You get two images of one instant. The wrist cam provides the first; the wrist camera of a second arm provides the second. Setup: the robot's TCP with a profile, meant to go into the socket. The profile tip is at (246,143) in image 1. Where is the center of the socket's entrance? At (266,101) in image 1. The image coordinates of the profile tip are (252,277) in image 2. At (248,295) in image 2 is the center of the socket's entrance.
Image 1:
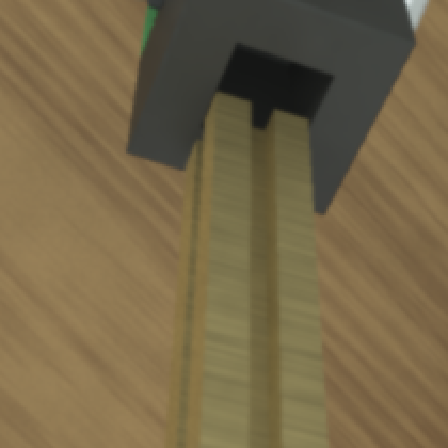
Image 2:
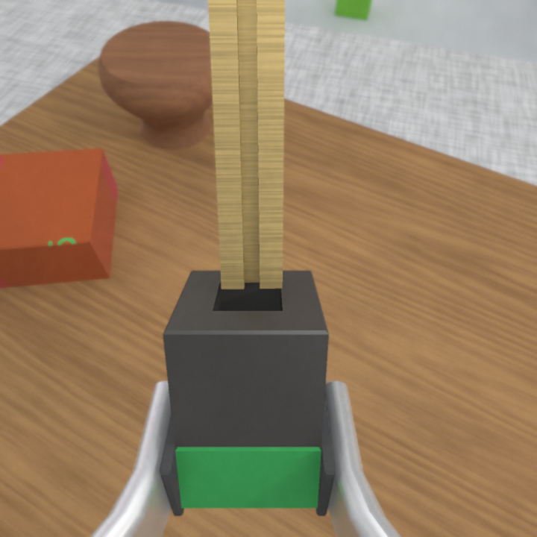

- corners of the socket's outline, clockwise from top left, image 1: (236,41), (335,75), (294,157), (199,127)
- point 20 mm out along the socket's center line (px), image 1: (270,217)
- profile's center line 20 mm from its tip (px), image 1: (244,269)
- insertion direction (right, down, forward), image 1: [0.00, -0.60, 0.80]
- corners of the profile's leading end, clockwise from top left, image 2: (225,268), (279,267), (282,288), (221,289)
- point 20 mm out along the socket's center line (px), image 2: (246,173)
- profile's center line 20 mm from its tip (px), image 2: (250,160)
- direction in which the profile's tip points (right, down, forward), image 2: [0.01, 0.94, 0.34]
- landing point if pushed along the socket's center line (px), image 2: (252,284)
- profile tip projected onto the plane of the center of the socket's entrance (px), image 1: (246,137)
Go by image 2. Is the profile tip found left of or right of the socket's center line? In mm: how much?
right, 0.6 mm
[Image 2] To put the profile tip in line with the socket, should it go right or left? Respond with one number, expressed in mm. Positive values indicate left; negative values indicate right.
+0.6
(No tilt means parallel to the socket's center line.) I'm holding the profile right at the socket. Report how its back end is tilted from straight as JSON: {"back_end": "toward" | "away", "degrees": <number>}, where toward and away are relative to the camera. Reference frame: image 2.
{"back_end": "away", "degrees": 2}
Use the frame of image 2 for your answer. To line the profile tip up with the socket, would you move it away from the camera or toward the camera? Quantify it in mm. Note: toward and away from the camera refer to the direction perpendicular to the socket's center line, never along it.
toward, 4.8 mm
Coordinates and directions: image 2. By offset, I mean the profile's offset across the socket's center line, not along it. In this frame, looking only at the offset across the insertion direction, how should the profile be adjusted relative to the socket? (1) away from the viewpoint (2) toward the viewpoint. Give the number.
2
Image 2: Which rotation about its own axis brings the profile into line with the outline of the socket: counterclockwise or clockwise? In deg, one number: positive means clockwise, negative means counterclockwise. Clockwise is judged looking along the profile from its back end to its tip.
+1
